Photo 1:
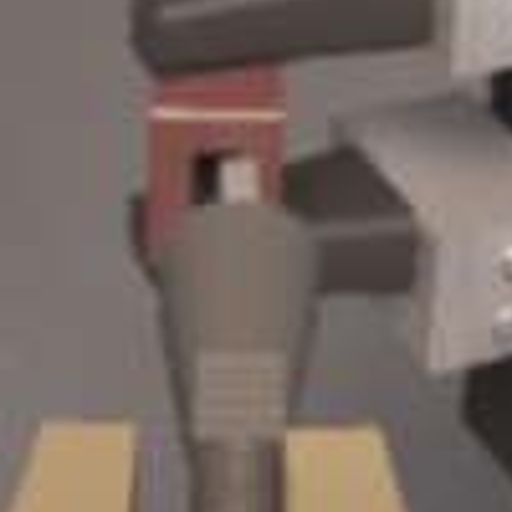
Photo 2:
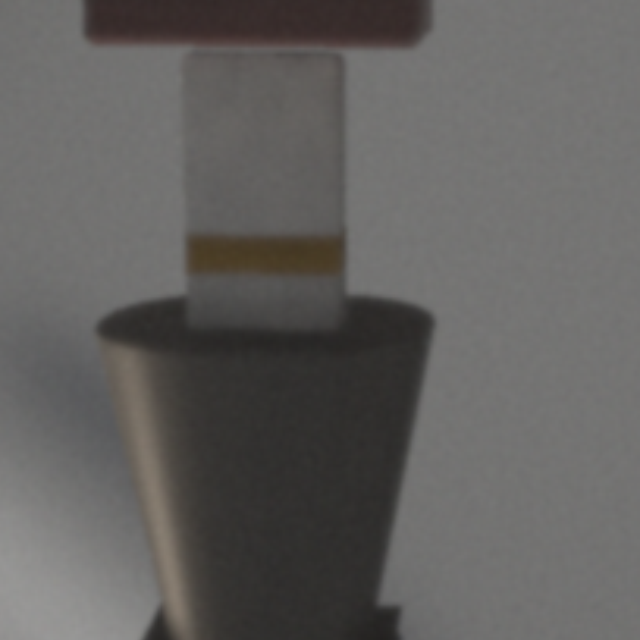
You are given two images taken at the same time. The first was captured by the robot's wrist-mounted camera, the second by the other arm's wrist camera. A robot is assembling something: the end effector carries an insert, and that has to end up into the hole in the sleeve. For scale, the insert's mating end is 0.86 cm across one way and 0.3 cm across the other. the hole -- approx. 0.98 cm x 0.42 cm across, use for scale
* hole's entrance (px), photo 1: (214, 194)
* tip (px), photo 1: (238, 198)
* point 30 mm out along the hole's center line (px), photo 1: (209, 391)
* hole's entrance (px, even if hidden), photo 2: (271, 40)
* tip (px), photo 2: (264, 53)
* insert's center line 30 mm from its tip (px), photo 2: (271, 563)
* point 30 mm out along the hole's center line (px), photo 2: (278, 539)
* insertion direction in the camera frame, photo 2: [0.01, -0.99, -0.16]
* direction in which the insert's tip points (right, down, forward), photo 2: [0.01, -0.99, -0.16]
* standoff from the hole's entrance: 0.6 mm
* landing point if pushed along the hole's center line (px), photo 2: (263, 42)
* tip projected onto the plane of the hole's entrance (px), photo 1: (238, 194)
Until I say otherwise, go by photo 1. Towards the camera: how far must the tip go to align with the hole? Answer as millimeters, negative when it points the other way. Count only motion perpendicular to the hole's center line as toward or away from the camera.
0.0
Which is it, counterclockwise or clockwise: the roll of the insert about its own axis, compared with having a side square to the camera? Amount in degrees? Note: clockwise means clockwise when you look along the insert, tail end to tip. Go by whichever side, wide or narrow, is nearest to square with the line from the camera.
clockwise, 1.2 deg
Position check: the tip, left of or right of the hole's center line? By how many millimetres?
right, 2.2 mm
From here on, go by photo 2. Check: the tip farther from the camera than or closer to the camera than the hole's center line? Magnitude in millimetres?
closer, 2.1 mm
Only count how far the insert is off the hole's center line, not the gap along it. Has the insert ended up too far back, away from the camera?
No
